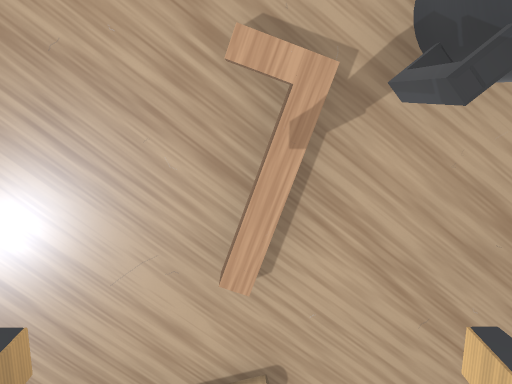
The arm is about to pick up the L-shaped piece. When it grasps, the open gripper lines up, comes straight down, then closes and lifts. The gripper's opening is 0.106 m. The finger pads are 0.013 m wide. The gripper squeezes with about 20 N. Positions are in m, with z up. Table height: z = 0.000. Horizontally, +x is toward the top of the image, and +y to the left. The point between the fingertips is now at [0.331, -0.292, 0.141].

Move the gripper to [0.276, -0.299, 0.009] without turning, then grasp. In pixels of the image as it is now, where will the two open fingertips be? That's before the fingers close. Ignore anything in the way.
[166, 308] and [355, 307]

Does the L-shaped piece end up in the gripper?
No.
